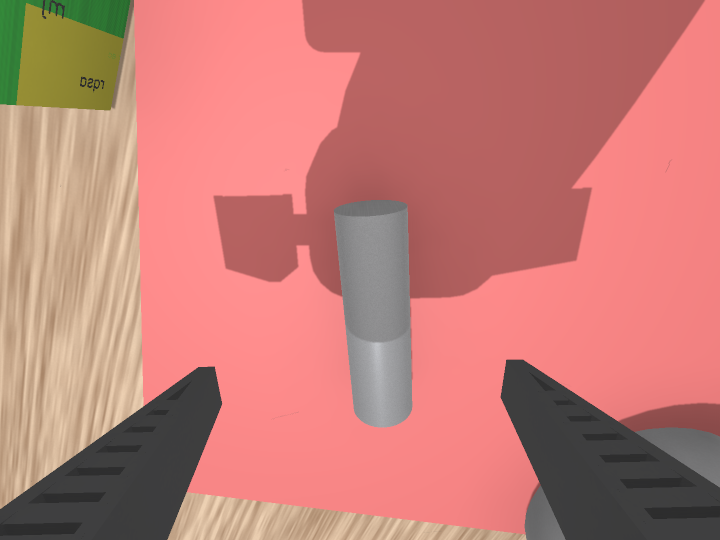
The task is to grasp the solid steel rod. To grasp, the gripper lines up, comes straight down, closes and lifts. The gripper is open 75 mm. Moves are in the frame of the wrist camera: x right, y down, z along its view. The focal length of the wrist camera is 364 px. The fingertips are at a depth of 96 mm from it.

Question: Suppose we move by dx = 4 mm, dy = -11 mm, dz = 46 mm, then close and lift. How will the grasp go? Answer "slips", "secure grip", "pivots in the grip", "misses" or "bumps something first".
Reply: secure grip

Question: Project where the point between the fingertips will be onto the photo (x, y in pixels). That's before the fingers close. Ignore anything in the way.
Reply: (372, 318)

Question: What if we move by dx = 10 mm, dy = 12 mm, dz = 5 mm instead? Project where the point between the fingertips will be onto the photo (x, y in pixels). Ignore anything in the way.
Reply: (398, 421)

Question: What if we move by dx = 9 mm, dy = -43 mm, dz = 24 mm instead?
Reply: (388, 227)

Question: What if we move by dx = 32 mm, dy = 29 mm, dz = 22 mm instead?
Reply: (459, 449)

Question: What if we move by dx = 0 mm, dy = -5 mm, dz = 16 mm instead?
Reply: (361, 348)

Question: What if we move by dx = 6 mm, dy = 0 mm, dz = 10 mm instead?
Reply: (382, 372)

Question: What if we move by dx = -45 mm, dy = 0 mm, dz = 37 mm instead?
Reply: (238, 351)

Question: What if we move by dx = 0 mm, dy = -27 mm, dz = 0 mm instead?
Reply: (361, 278)

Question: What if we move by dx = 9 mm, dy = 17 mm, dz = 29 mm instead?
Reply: (388, 406)
